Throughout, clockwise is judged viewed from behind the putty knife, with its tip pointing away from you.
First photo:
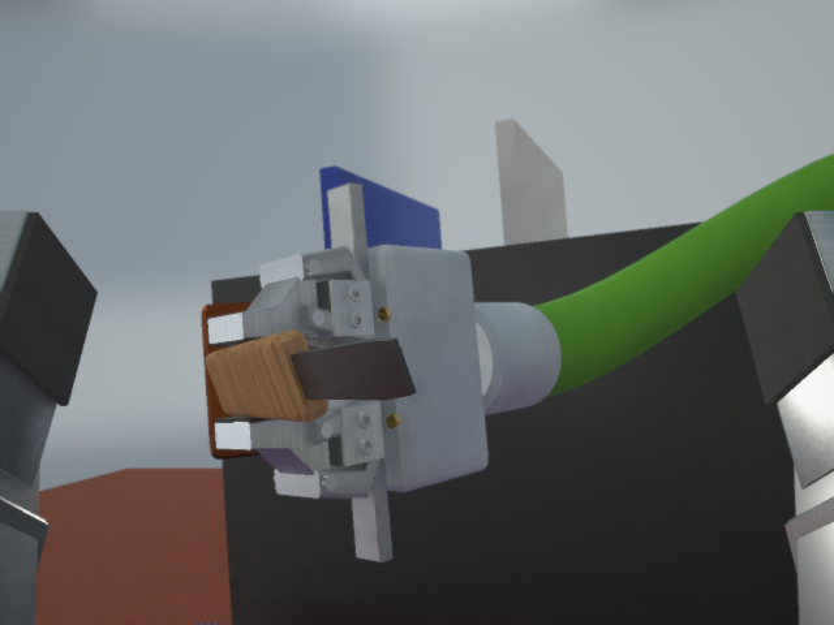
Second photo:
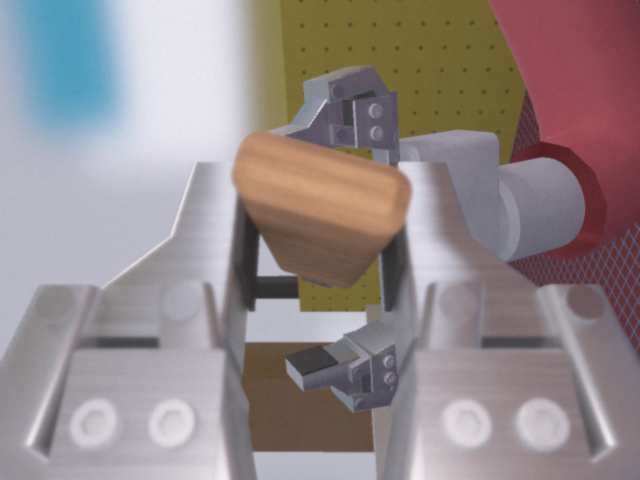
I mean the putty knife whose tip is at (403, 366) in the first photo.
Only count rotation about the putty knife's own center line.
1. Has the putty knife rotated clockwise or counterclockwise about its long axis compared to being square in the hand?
Clockwise
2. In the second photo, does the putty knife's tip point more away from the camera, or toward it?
Away
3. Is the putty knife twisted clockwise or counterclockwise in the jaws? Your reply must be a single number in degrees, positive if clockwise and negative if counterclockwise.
16
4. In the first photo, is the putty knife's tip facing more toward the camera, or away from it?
Toward
